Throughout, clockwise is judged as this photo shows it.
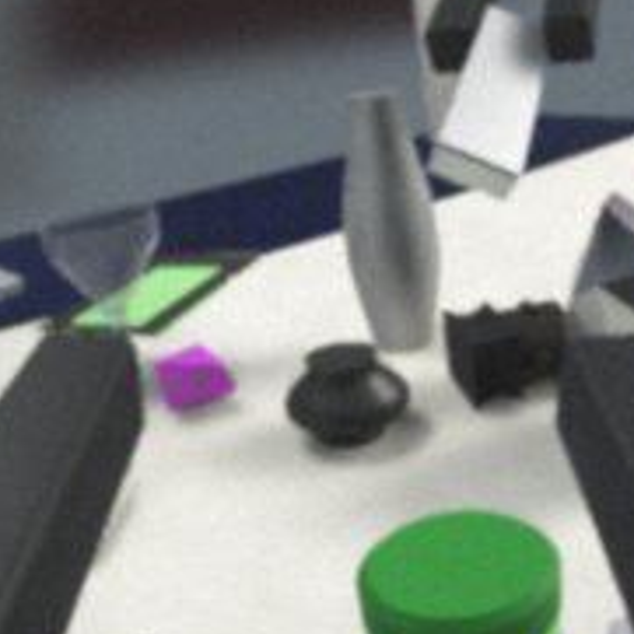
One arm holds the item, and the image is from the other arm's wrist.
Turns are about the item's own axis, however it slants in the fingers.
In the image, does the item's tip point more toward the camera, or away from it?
toward
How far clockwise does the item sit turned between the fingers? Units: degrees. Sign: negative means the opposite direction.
32
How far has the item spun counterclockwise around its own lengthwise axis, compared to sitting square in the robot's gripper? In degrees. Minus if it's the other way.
-32
